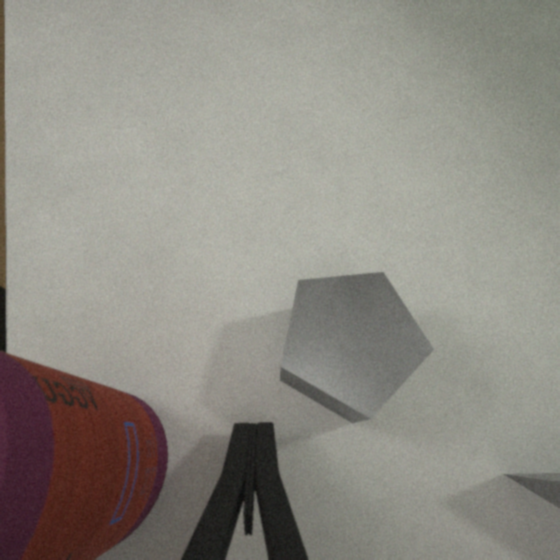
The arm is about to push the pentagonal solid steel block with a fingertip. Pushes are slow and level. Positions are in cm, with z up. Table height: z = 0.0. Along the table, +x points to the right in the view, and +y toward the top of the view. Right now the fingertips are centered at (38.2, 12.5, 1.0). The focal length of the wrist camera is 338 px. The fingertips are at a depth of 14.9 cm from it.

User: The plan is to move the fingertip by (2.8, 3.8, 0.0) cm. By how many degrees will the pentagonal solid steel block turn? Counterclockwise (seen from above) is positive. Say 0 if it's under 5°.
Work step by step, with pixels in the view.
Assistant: The push goes from (253, 431) to (313, 346).
In the view, it goes mostly up.
The center of mass is at (345, 344). Projected to the push's height, it's at (342, 348).
The push's line passes left of the center of mass.
Pushing up, left of the center of mass, turns it clockwise.
Answer: -16
